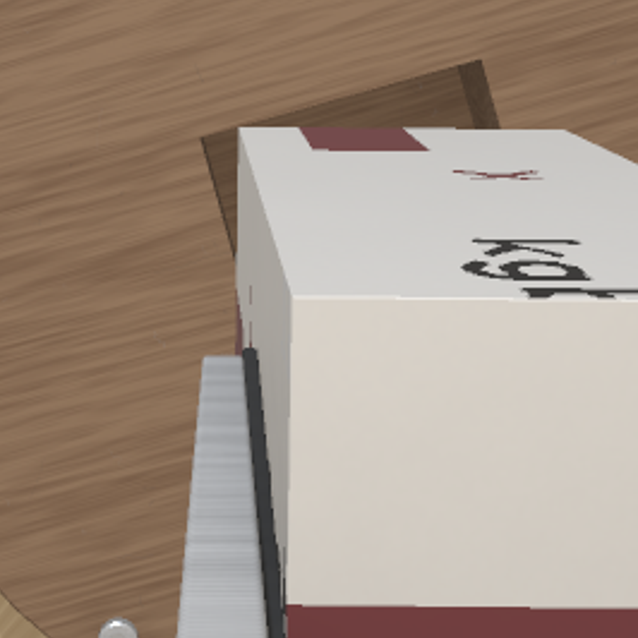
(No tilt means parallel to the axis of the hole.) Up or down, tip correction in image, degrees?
Down 4°

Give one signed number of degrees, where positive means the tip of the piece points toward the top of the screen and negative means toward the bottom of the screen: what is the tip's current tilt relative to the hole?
4

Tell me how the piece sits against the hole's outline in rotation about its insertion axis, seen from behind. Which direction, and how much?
Clockwise, 16 degrees

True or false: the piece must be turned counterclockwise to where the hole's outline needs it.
True

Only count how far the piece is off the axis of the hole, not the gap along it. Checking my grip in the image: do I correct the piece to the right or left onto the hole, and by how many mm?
Right, 2.9 mm
